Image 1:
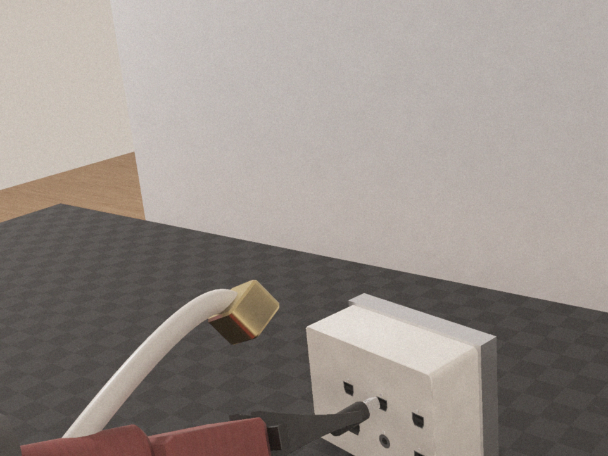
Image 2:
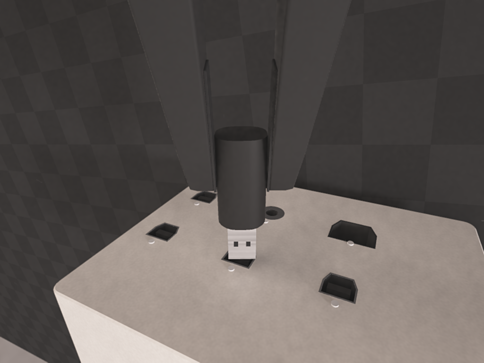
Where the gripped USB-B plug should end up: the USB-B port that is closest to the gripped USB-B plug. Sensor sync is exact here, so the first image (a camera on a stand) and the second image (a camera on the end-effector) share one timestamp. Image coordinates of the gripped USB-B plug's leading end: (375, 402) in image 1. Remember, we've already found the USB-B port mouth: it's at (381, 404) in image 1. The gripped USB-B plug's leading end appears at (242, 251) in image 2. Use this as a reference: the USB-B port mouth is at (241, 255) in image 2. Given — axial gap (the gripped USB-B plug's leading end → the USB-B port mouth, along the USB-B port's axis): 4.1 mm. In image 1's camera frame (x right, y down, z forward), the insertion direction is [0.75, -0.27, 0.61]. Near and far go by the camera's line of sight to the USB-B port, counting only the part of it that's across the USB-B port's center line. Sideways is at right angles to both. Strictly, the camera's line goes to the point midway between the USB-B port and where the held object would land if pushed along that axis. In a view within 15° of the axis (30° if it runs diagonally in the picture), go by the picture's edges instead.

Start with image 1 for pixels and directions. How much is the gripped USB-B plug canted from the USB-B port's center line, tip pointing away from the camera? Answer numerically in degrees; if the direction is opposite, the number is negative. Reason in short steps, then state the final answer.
If it were straight, the gripped USB-B plug would be seen about 53° from end-on
It's seen about 53° from end-on
Its tail end leans 53 - 53 = 0°
Answer: 0

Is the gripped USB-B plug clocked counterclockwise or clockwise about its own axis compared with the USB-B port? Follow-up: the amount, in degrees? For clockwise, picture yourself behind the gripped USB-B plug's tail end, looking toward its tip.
26° counterclockwise
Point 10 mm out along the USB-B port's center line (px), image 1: (371, 410)
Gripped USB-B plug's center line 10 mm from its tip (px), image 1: (364, 408)
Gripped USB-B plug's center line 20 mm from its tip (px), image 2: (241, 194)
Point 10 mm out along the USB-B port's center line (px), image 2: (240, 229)
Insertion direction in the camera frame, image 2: [0.01, 0.90, 0.45]
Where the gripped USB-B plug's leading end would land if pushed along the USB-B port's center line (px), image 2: (242, 261)
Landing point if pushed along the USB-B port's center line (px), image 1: (379, 399)
